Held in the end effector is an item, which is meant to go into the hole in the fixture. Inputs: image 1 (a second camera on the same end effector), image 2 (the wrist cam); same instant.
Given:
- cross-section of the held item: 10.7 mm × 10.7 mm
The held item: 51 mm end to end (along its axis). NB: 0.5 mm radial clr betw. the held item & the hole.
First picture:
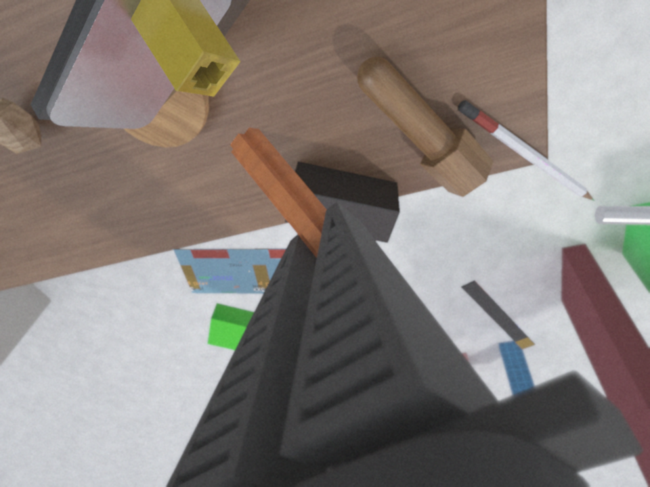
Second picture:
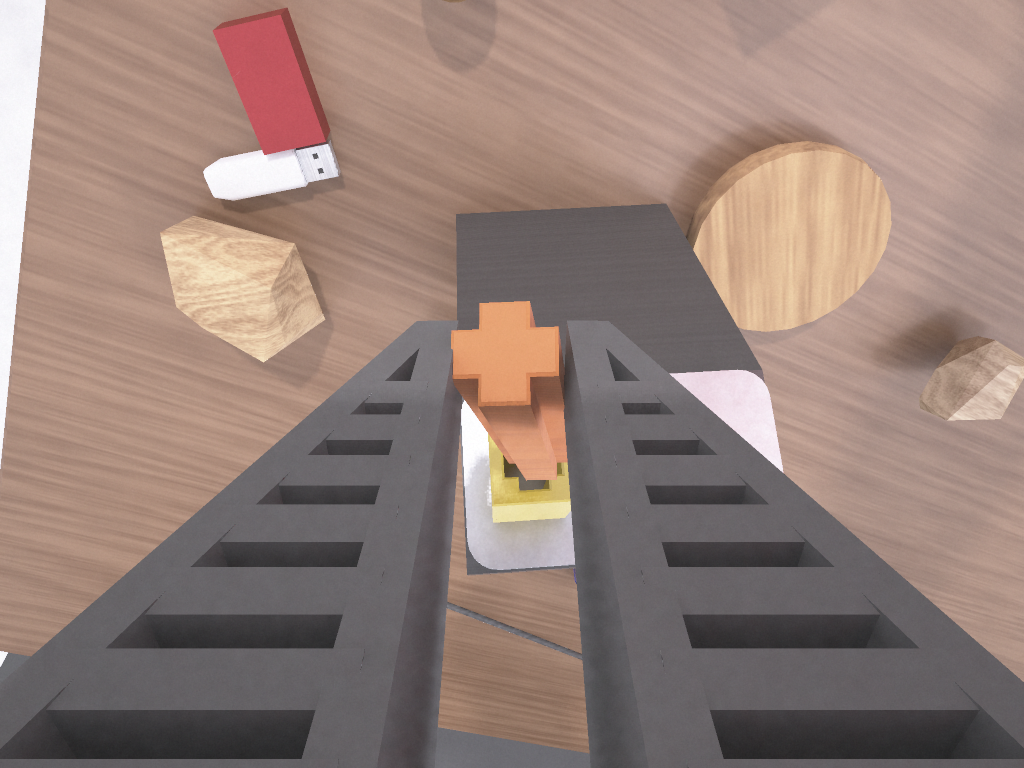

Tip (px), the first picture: [244, 139]
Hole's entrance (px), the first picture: [209, 76]
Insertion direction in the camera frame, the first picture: [-0.54, -0.83, 0.12]
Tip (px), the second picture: [541, 448]

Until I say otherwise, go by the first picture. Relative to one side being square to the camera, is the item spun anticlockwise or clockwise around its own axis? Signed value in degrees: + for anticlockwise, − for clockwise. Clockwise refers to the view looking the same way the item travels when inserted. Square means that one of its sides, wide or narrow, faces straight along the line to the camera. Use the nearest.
+26
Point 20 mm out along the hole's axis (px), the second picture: [537, 439]

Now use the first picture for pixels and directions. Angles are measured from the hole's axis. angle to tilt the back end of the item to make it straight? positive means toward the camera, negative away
-4°

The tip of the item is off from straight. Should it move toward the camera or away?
toward
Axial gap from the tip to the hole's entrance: 27.1 mm

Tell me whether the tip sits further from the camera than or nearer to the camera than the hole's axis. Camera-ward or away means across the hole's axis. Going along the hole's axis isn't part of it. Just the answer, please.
Nearer
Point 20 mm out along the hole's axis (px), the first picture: [239, 123]
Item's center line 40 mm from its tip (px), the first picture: [319, 231]
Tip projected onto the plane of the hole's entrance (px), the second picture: [533, 475]
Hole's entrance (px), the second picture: [532, 460]

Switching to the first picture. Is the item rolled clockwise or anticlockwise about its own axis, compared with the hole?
Clockwise

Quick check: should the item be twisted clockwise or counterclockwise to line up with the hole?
counterclockwise
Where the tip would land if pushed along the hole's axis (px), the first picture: [202, 75]
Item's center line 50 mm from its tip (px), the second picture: [505, 355]

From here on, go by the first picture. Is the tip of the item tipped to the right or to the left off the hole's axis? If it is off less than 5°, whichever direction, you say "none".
Left

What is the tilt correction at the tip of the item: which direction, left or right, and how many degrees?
Right, 6°

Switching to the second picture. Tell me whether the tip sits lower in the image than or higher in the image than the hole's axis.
Lower

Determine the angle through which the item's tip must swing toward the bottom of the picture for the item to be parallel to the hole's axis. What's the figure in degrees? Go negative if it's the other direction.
+1

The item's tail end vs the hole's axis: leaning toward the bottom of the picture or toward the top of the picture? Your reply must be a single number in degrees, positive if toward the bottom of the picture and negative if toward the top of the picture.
+1
